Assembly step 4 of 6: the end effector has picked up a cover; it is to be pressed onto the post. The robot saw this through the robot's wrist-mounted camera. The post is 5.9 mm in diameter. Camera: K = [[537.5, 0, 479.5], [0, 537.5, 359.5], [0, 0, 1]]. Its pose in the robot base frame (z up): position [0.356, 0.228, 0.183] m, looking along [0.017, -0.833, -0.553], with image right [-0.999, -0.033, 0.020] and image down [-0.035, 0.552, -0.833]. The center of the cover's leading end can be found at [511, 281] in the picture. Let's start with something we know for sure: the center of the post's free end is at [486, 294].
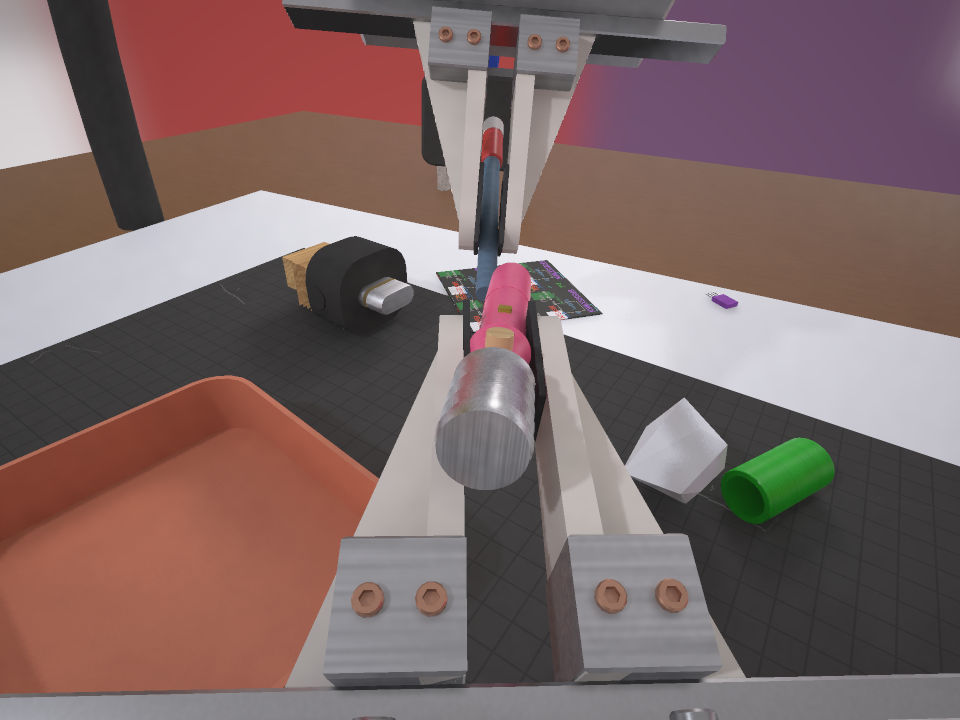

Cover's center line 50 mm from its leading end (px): [498, 358]
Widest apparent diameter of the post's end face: 21 px
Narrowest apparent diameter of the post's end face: 15 px
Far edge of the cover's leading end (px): [509, 300]
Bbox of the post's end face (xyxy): [475, 286, 496, 301]
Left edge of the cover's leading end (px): [491, 280]
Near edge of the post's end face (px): [486, 286]
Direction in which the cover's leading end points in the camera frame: [0.10, -0.41, 0.91]
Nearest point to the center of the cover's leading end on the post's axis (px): [485, 301]
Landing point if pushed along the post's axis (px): [511, 274]
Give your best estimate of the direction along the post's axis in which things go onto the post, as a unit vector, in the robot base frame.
[0.00, -0.95, 0.31]
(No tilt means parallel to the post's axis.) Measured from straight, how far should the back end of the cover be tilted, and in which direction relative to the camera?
27°, away from the camera
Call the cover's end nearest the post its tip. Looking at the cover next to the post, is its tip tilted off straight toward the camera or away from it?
Its tip is tilted off away from the camera.
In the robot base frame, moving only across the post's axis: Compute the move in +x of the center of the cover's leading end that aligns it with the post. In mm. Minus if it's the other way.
7
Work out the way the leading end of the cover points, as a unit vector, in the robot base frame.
[-0.07, -0.99, -0.15]
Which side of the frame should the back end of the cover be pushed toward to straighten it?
Right
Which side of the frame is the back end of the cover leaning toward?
Left
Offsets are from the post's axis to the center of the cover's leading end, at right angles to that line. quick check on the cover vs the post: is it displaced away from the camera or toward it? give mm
toward the camera, 8 mm
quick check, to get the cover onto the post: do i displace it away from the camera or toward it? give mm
away from the camera, 8 mm
